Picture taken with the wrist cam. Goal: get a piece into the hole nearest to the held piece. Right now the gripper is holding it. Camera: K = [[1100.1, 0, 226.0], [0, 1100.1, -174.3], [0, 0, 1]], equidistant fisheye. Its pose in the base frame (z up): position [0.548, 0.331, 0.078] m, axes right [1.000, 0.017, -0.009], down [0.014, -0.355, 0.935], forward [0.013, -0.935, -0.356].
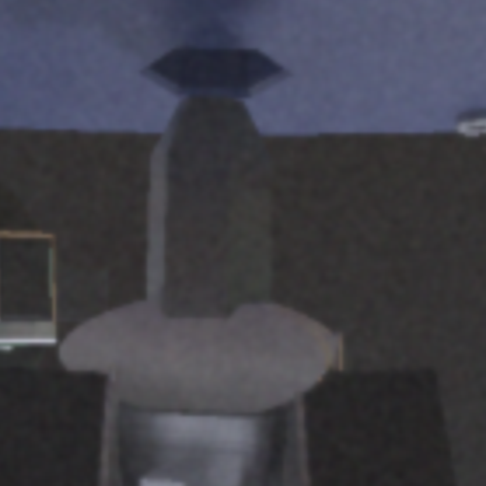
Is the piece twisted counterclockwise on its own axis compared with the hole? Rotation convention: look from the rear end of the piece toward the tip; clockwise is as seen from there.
Yes

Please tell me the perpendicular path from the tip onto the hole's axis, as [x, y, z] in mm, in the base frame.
[0.4, -0.1, 0.0]

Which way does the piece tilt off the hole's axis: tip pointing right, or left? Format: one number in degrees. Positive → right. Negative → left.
1

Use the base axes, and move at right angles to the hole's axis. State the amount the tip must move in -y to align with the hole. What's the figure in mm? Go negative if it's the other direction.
0.1

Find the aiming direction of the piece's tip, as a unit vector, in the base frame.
[0.01, -0.04, -1.00]

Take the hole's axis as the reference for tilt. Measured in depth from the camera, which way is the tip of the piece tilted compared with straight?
Toward the camera

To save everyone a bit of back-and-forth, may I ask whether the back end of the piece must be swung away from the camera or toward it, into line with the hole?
Toward

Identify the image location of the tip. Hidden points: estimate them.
(211, 100)

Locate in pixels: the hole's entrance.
(215, 74)

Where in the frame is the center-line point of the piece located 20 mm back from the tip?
(207, 297)

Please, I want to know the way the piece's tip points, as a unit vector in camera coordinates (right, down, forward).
[0.02, -0.92, 0.40]

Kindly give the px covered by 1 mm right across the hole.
9.8

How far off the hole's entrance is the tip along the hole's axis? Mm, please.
2.9 mm

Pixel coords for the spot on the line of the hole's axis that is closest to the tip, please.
(215, 100)

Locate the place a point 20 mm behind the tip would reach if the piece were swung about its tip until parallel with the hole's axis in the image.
(209, 295)

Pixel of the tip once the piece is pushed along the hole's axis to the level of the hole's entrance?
(211, 73)
